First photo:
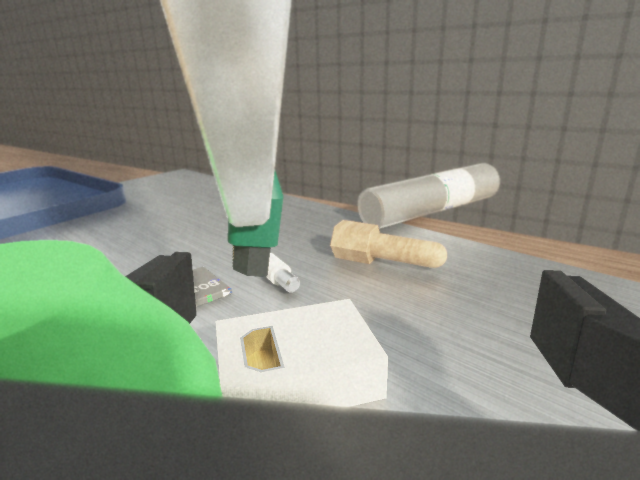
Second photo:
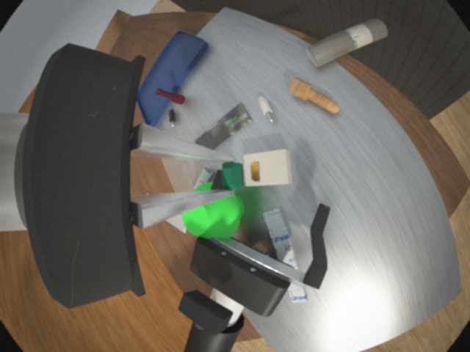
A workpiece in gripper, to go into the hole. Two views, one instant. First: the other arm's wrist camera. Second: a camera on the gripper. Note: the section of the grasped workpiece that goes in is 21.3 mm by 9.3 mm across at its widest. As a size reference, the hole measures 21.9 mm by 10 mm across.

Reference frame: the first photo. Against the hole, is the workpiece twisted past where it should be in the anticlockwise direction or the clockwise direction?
clockwise

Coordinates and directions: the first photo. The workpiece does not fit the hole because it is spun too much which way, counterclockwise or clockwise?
clockwise

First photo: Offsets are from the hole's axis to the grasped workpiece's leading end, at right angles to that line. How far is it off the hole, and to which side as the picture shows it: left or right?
1 mm to the left

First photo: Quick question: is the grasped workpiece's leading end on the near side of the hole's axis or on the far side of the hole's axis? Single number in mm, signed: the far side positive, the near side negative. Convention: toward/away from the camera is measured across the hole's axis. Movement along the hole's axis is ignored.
-4

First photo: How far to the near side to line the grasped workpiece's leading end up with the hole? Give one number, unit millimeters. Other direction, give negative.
-4

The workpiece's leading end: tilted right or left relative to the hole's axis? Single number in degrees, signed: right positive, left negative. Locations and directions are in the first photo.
-10

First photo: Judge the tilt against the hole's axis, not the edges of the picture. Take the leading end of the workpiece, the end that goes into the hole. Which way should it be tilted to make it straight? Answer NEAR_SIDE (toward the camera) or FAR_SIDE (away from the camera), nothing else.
NEAR_SIDE

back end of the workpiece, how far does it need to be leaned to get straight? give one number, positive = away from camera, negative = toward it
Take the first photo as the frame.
+3°

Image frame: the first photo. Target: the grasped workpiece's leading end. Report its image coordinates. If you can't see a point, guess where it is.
(248, 258)

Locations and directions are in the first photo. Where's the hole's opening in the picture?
(260, 348)

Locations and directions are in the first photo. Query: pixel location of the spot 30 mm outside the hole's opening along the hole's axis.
(252, 267)

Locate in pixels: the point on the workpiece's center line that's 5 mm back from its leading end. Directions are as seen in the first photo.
(250, 242)

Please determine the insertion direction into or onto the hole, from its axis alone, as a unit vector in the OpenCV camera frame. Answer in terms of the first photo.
[0.03, 0.92, 0.38]

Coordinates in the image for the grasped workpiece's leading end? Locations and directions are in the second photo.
(239, 174)

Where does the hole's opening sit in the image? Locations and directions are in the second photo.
(255, 171)

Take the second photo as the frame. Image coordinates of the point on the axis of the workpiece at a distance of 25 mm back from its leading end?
(228, 176)

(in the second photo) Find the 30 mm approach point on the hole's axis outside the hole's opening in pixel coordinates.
(242, 171)

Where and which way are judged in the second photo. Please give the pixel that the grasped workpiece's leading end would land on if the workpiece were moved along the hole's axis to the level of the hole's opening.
(254, 175)

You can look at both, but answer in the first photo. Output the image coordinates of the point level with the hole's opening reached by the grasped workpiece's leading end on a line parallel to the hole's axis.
(258, 355)
